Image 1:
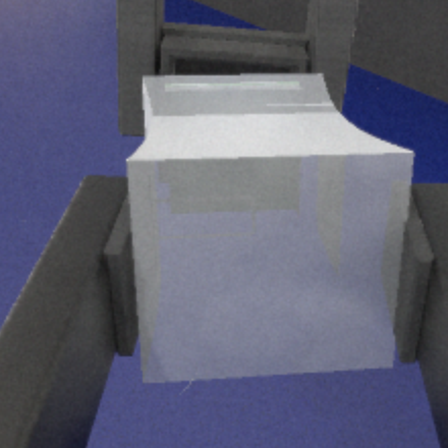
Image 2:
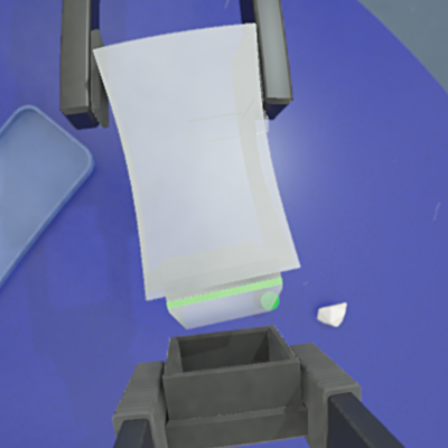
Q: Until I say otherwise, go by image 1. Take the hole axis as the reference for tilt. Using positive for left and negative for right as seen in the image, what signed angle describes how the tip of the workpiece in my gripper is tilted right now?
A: 5°
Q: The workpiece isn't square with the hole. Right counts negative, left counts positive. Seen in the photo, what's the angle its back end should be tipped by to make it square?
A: 5°
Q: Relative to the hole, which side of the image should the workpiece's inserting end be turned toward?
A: Right
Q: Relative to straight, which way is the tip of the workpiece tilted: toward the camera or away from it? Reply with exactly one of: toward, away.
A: away
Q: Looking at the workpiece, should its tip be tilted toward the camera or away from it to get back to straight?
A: toward
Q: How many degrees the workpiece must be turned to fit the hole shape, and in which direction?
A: 4° clockwise
